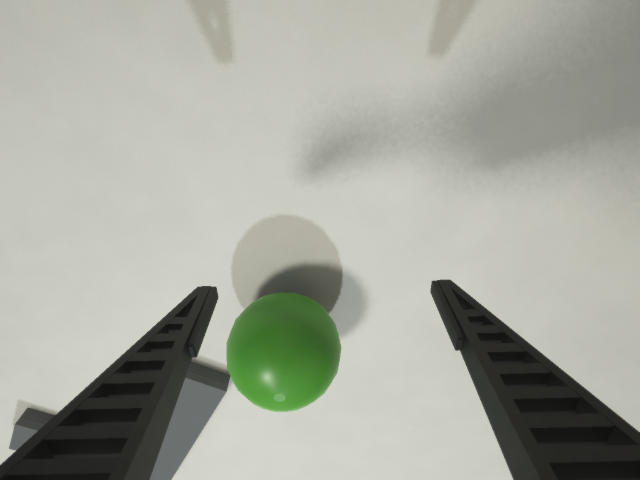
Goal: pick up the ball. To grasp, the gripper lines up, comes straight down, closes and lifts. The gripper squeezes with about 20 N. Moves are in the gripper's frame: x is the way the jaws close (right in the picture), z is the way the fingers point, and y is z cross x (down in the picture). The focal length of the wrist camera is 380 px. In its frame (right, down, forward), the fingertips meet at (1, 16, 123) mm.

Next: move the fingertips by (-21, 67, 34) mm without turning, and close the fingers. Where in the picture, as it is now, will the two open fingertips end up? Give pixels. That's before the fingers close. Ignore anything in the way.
(212, 360) and (353, 356)

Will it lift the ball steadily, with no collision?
Yes.

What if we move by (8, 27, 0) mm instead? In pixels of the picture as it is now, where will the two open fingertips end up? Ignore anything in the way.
(253, 351) and (445, 347)

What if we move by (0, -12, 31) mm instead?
(231, 215) and (412, 210)

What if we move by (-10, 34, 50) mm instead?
(231, 285) and (374, 281)

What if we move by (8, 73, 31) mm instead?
(272, 372) and (413, 369)

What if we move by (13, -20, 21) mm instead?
(258, 208) and (457, 203)

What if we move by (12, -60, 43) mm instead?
(251, 74) and (451, 68)

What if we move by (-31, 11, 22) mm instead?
(156, 283) and (333, 278)

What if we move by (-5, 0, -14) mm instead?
(189, 321) and (424, 314)
